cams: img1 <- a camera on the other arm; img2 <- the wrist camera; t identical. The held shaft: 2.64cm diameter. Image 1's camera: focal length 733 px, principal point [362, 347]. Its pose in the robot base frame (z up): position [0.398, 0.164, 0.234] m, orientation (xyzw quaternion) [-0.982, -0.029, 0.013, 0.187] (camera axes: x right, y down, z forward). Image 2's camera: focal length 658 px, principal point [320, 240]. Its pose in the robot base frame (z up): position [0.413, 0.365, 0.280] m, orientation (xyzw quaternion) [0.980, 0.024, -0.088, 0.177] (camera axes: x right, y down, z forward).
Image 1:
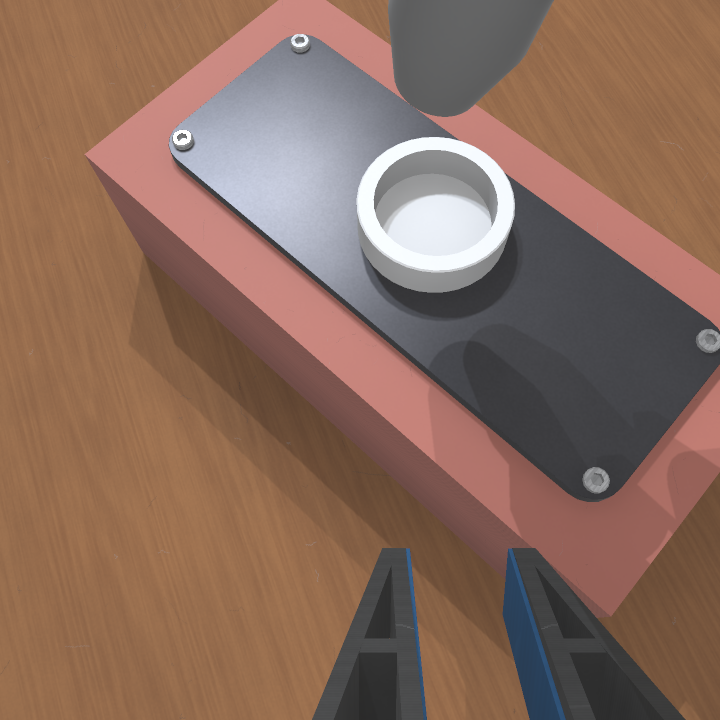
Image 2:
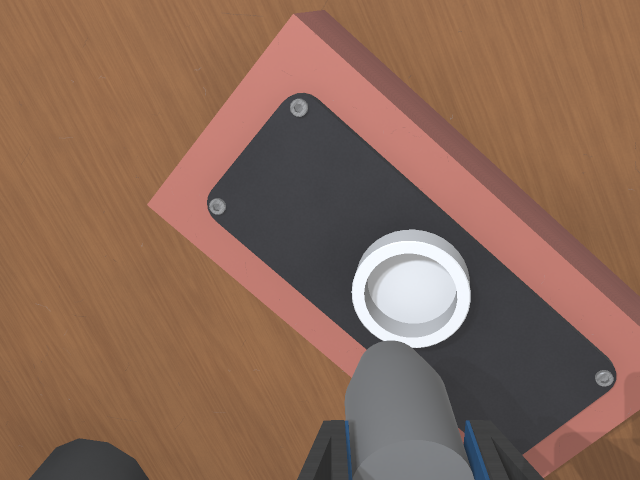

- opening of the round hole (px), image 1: [435, 201]
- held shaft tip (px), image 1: [437, 79]
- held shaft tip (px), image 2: [389, 368]
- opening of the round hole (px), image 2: [410, 296]
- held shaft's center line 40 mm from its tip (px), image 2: [407, 464]
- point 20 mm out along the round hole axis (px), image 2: [406, 323]
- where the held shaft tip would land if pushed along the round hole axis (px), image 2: [400, 299]
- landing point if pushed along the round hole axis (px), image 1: [423, 205]

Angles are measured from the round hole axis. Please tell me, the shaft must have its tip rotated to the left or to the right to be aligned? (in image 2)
To the right.

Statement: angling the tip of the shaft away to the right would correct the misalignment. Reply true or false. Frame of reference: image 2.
true

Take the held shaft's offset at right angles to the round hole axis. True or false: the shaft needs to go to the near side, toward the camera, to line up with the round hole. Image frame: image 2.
True

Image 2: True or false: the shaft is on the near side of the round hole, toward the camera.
False

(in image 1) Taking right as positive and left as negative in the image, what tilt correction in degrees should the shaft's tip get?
10°
